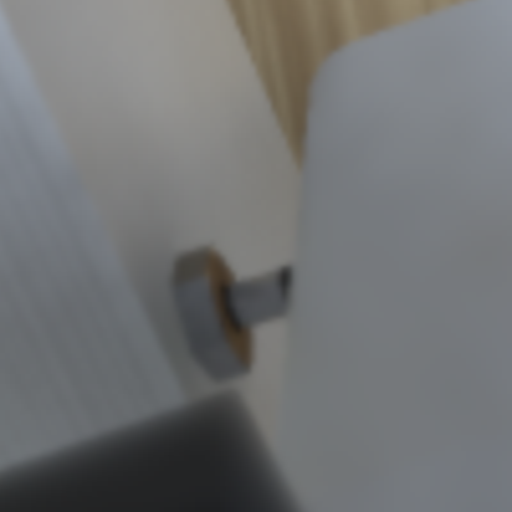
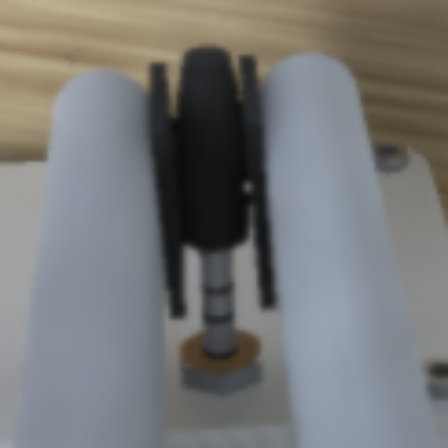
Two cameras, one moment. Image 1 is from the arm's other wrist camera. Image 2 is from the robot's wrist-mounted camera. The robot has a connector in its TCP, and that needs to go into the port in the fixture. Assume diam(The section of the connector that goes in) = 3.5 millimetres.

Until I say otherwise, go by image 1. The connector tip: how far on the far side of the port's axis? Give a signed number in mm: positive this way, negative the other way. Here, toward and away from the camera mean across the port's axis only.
0
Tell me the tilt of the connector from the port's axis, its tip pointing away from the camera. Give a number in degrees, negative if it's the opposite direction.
0
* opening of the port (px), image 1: (230, 308)
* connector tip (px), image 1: (232, 307)
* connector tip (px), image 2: (220, 348)
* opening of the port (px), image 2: (220, 350)
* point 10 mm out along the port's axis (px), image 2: (216, 269)
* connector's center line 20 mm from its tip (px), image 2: (212, 184)
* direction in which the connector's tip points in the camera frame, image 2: [0.00, 0.89, 0.46]
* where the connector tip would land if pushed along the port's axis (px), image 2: (220, 349)
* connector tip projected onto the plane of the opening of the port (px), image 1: (230, 308)
